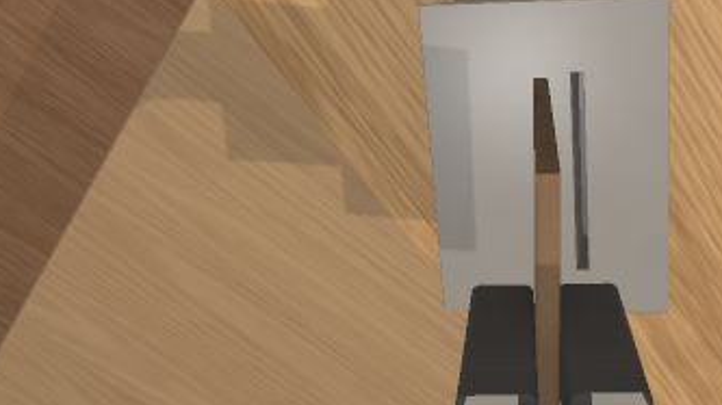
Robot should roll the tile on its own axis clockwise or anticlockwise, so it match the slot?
anticlockwise

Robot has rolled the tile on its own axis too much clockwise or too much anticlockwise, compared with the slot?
clockwise

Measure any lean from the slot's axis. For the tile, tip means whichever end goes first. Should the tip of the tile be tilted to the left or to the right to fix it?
The tip should be tilted to the right.

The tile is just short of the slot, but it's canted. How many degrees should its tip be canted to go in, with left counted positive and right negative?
-7°

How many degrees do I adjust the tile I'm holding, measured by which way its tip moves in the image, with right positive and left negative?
7°

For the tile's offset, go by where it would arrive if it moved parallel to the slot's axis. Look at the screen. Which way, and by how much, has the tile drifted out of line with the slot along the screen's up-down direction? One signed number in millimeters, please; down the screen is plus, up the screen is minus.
-3 mm

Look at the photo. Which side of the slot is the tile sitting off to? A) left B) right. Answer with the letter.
A

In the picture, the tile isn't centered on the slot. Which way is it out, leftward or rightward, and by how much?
Leftward, 8 mm

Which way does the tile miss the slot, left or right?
left
